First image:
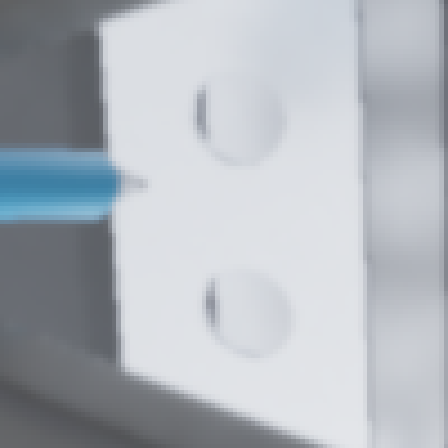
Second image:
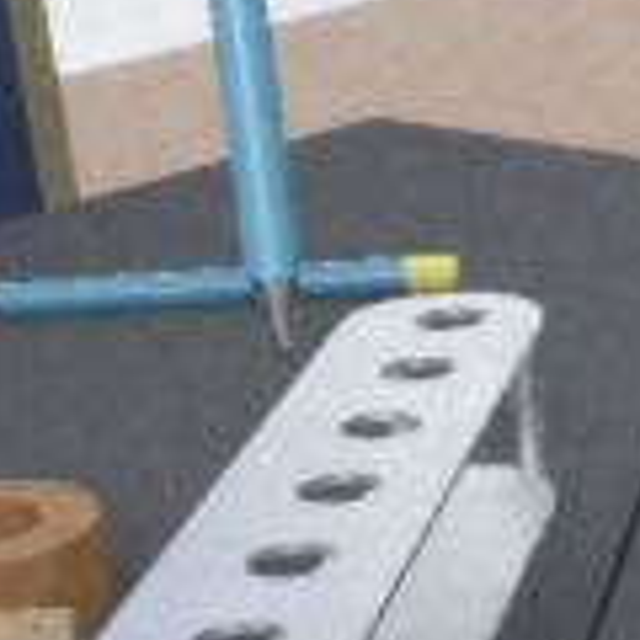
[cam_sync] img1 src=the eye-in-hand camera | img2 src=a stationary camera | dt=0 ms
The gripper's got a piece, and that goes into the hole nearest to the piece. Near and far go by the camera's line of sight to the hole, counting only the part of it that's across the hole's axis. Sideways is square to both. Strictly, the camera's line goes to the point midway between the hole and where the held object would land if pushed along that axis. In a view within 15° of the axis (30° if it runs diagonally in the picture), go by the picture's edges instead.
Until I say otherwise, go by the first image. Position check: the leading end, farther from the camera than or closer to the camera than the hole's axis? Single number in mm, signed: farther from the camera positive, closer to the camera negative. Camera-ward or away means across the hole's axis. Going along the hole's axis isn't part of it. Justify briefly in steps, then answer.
The first image: leading end at (145, 184), hole at (237, 118)
The second image: leading end at (286, 368), hole at (338, 488)
Let g be the gap along the axis, d the offset away from the first image's camera, and s the offset downward in the first image
s ≈ 1.4 mm
In the first image it looks 13.7 mm out along the axis: 0.46 g + 0.89 d - 0.01 s = 13.7
In the second image it looks 16.8 mm out along the axis: 0.94 g - 0.09 d - 0.32 s = 16.8
Solving: g = 18.9 mm, d = 5.6 mm
=> 5.6
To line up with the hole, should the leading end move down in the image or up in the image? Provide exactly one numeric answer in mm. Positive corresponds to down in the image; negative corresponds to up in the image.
-1.4
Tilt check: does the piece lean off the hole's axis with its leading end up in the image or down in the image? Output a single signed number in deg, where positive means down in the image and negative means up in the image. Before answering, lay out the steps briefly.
Leading end at (145, 184)
20 mm back along its center line: (55, 184)
If it were straight, that would be at (67, 230)
The difference has a component of 46.3 px up in the image
At about 8.62 px/mm, that's 46.3 / 8.62 = 5.4 mm
Its back end leans asin(5.4 / 20) = 16° that way, so its leading end points down in the image
=> 16
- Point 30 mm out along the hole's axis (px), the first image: (132, 178)
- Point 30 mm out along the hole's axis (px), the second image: (312, 277)
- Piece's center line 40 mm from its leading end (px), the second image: (245, 60)
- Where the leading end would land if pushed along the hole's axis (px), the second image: (304, 498)
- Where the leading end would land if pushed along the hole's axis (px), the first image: (209, 146)
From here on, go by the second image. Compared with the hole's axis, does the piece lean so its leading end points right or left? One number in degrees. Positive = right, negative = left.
0
